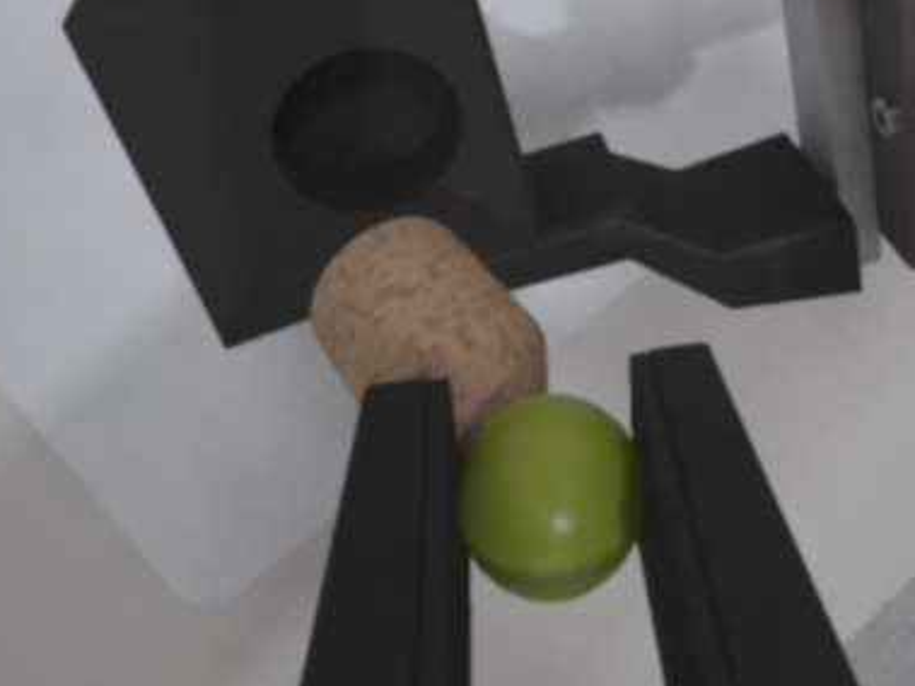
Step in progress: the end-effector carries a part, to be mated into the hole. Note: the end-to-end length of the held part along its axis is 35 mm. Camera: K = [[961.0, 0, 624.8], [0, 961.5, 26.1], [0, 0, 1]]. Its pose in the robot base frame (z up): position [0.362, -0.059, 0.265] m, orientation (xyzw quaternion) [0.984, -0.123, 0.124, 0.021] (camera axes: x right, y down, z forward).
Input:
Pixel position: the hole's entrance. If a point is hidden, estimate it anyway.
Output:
(370, 133)
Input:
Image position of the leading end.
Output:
(388, 287)
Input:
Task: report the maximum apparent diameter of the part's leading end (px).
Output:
160
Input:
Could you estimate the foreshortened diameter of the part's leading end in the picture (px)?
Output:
111
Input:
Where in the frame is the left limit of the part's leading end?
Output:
(315, 322)
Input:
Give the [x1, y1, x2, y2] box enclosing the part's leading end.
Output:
[314, 219, 455, 354]
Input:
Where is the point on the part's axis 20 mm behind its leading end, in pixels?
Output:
(494, 420)
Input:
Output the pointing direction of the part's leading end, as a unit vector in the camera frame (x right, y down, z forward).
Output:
[-0.60, -0.33, 0.73]
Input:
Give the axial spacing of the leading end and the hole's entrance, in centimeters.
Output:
1.35
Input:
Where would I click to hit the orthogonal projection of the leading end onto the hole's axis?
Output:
(383, 203)
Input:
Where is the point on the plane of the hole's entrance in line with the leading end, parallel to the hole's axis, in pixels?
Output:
(374, 210)
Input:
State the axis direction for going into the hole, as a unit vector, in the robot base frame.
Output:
[0.00, 0.38, -0.92]
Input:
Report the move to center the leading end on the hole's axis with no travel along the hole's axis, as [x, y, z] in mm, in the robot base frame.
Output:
[1.7, 8.5, 3.5]
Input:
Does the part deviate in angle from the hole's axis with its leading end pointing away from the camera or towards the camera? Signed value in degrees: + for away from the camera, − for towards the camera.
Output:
-2
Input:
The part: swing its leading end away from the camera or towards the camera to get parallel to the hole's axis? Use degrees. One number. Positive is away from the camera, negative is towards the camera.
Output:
2
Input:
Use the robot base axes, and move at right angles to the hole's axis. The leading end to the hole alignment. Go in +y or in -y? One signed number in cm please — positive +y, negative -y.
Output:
0.85
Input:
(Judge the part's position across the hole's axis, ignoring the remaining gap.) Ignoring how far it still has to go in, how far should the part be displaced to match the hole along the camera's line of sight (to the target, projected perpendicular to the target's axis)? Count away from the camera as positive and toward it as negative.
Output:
-9.3 mm
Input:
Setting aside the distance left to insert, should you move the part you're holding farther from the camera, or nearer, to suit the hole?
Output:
Nearer
